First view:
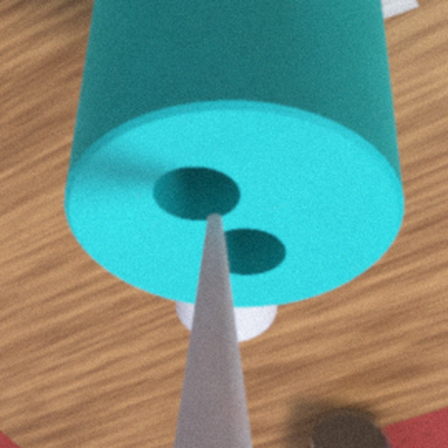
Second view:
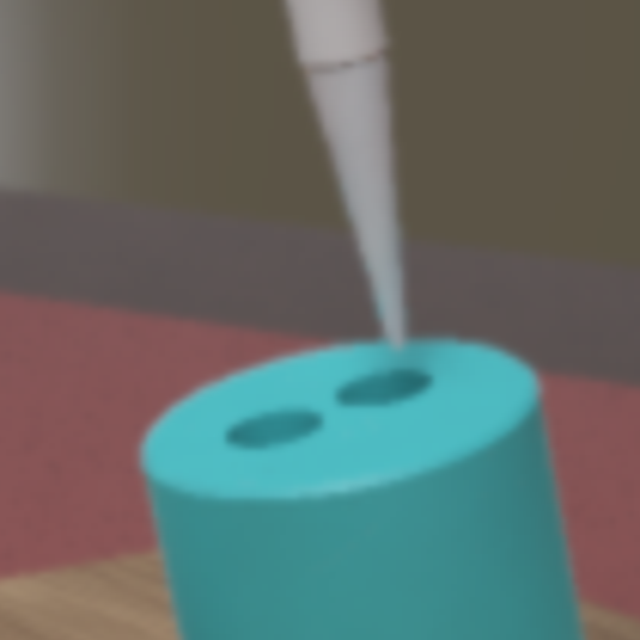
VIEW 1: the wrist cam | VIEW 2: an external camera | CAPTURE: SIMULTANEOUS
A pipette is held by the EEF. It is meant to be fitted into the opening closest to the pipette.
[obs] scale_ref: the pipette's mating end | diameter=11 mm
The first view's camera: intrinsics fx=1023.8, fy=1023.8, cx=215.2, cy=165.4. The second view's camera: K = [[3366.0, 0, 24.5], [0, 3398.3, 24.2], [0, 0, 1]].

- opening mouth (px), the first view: [196, 194]
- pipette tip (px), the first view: [214, 218]
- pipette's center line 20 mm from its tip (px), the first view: [213, 335]
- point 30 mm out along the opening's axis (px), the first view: [187, 365]
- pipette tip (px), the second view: [398, 344]
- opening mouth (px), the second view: [383, 388]
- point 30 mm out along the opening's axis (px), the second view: [343, 180]
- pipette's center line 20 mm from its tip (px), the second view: [372, 204]
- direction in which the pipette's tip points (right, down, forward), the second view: [0.20, 0.95, 0.23]
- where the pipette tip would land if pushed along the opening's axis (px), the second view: [407, 391]
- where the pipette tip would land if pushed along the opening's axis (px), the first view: [216, 182]
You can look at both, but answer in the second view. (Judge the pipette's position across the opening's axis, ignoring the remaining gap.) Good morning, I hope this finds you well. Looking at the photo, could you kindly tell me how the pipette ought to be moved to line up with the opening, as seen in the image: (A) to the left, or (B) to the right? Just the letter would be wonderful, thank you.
A
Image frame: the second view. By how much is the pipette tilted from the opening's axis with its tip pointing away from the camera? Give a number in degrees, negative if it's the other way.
+1
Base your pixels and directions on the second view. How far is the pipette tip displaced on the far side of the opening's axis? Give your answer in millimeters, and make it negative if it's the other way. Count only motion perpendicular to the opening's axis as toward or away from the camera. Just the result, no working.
-3
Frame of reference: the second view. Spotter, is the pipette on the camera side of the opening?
Yes
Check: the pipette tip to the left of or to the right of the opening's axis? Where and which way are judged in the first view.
right
